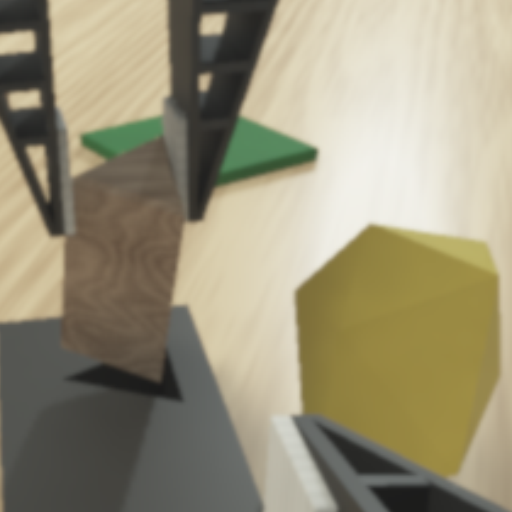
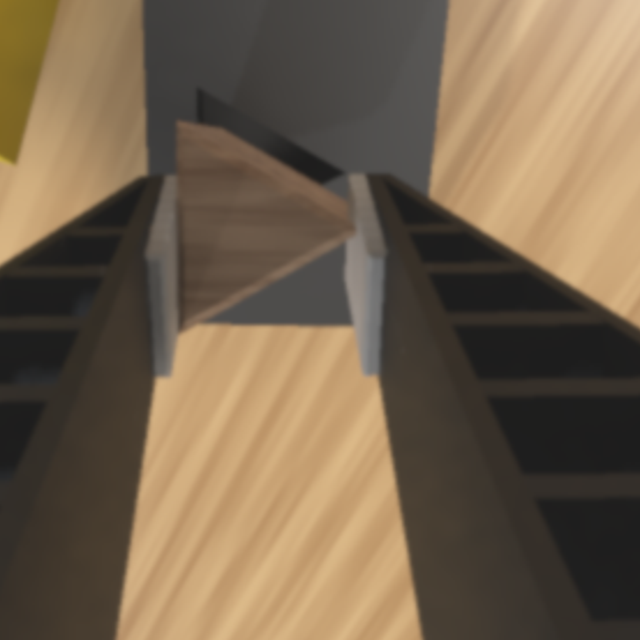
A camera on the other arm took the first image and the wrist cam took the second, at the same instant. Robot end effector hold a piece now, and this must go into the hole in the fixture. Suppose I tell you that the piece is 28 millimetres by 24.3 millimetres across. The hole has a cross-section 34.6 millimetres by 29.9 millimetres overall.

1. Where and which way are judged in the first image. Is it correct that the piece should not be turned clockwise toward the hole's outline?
No
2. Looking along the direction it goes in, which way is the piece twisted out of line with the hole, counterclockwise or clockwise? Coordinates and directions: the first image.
It's twisted 2° counterclockwise out of line.
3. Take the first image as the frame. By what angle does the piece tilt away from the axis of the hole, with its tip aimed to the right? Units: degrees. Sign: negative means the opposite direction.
-6
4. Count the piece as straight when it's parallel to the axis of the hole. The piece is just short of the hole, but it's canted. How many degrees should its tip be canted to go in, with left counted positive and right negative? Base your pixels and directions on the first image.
-6°
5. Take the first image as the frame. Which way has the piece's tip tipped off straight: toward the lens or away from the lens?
Away from the lens, by 20°.
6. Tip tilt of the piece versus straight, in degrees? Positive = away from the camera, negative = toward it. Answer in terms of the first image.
+20°
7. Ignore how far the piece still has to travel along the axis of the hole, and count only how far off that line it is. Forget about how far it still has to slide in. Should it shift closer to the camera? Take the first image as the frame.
Yes
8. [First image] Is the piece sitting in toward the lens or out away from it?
out
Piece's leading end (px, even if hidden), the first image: [121, 346]
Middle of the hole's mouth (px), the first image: [136, 372]
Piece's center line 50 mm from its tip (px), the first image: [135, 202]
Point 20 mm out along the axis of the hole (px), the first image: [133, 304]
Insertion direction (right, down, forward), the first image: [0.06, 0.84, 0.54]
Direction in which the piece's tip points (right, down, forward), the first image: [-0.04, 0.60, 0.80]
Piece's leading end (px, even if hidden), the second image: [263, 200]
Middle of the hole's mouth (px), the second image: [247, 170]
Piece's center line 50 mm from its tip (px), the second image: [243, 224]
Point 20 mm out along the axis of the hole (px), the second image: [245, 213]
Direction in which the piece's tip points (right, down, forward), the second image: [0.04, -0.03, 1.00]
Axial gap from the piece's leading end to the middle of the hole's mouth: 6.3 mm
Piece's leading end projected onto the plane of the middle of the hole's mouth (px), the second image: [263, 188]
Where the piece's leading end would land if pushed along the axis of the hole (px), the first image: [122, 366]
